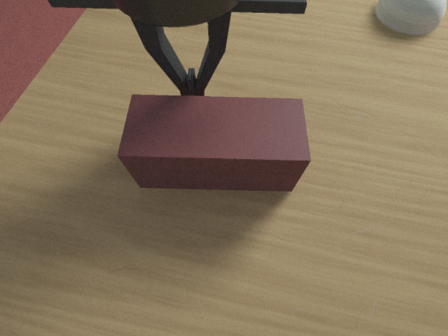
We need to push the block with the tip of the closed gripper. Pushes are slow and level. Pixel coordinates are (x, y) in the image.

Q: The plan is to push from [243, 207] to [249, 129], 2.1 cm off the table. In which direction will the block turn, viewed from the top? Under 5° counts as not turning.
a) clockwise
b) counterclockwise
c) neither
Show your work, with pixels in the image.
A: In the image, it goes mostly up.
The center of mass is at [216, 145].
The push's line passes right of the center of mass.
Pushing up, right of the center of mass, turns it counterclockwise.
Answer: b
